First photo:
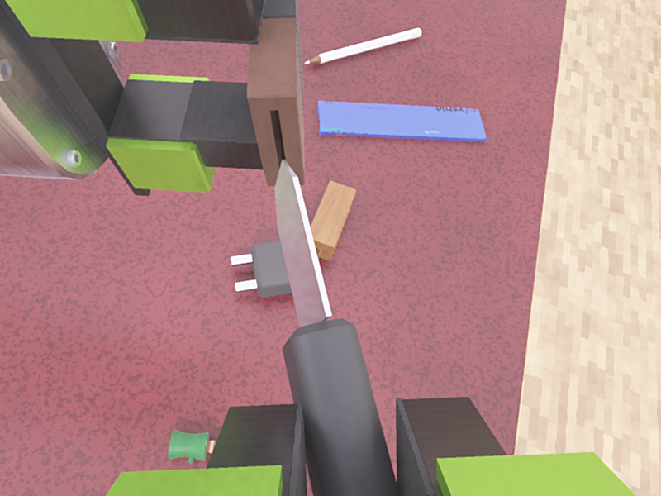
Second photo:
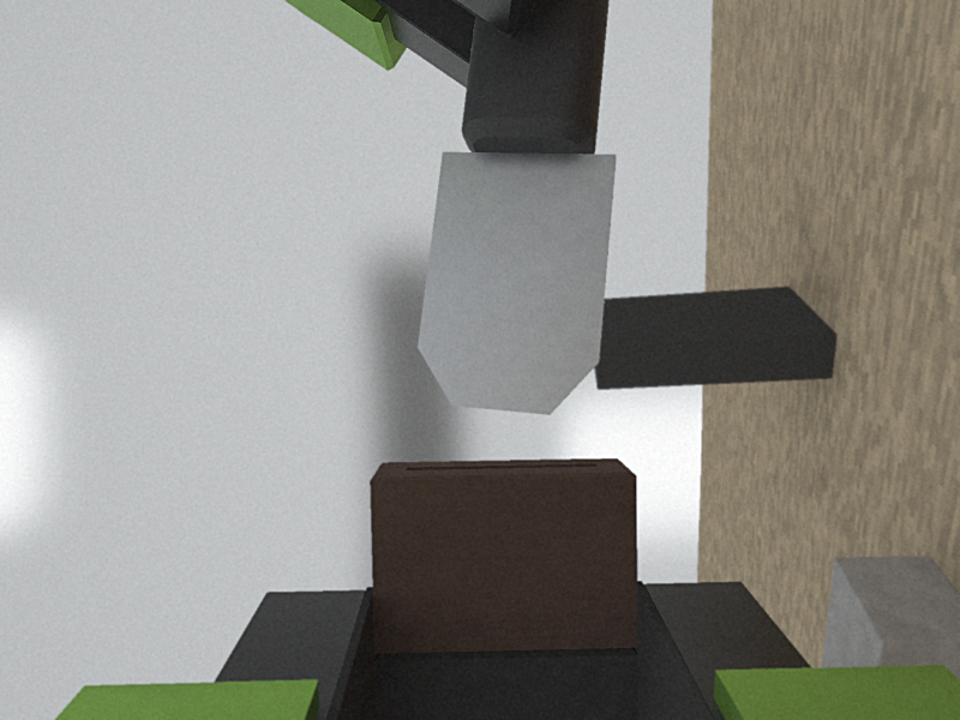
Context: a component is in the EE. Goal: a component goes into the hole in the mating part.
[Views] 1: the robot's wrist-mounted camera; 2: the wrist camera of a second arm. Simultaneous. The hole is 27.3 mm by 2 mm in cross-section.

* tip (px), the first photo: (279, 174)
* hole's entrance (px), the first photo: (279, 147)
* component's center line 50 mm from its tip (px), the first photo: (327, 380)
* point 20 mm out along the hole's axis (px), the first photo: (279, 216)
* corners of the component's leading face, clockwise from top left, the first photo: (282, 159), (284, 159), (276, 187), (274, 187)
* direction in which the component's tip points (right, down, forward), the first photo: [-0.24, -0.93, 0.29]
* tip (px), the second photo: (500, 410)
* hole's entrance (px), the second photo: (501, 467)
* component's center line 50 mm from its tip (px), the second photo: (534, 85)
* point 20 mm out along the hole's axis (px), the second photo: (499, 327)
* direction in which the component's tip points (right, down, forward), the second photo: [-0.11, 0.98, -0.15]
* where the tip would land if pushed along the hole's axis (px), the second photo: (501, 467)
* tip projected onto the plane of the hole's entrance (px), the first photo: (279, 147)
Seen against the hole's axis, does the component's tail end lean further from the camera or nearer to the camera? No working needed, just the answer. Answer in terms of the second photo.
further
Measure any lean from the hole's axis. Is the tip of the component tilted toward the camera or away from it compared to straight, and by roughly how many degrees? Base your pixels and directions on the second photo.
Toward the camera, 12°
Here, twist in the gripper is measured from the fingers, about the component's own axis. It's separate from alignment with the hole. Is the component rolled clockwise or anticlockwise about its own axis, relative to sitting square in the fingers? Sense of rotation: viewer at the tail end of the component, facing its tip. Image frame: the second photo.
clockwise
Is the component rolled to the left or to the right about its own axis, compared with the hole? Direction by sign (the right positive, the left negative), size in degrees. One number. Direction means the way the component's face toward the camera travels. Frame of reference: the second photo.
-13
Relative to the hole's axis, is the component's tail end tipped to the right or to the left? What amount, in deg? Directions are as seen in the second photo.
right, 7 deg
